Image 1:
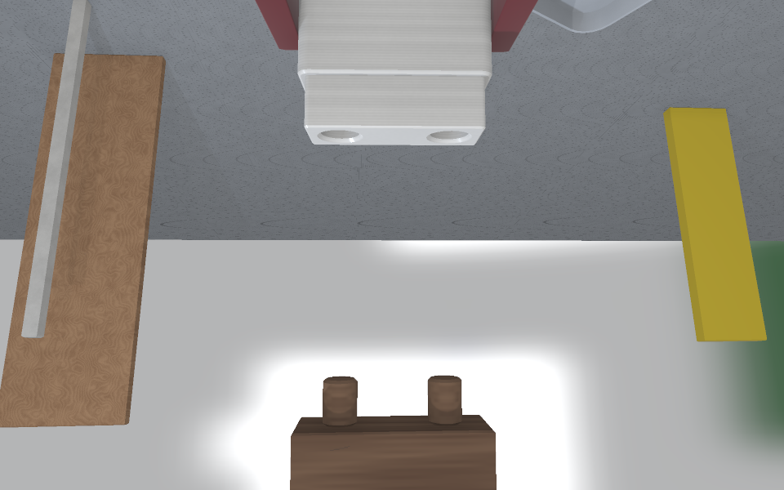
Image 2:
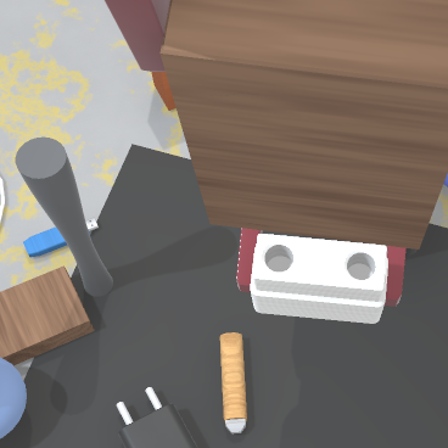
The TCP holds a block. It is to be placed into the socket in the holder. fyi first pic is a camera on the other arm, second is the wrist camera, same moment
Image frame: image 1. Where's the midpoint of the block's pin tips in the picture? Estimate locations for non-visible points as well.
[392, 377]
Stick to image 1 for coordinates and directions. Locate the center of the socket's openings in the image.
[394, 137]
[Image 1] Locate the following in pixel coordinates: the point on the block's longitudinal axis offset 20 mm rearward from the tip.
[392, 470]
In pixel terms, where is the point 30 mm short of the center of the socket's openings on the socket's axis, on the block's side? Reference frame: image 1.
[394, 277]
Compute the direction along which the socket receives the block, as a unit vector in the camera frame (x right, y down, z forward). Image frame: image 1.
[0.00, -1.00, 0.10]
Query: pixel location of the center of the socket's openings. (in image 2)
[320, 261]
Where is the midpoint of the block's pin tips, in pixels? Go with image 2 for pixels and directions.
[318, 221]
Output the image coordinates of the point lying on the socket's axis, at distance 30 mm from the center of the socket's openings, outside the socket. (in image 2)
[322, 219]
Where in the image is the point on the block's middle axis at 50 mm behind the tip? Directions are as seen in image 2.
[323, 96]
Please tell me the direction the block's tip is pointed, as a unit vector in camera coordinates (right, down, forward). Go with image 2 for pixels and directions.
[-0.03, 0.24, 0.97]
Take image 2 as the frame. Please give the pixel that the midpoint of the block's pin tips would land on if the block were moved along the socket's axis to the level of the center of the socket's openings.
[315, 295]
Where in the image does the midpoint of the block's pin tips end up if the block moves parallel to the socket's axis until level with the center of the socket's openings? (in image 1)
[392, 149]
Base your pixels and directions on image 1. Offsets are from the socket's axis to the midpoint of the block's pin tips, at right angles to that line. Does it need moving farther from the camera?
No.
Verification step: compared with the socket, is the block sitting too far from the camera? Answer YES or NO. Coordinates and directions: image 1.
YES
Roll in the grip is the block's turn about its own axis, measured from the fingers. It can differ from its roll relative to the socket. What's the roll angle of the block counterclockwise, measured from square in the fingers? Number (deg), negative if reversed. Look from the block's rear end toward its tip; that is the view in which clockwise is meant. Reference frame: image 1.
-7
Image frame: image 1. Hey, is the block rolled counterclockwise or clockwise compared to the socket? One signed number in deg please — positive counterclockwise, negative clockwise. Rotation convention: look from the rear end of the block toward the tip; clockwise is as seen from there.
-2
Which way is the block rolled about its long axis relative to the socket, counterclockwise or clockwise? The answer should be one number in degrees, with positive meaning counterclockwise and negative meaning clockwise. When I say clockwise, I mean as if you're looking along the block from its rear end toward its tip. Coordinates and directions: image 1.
-2
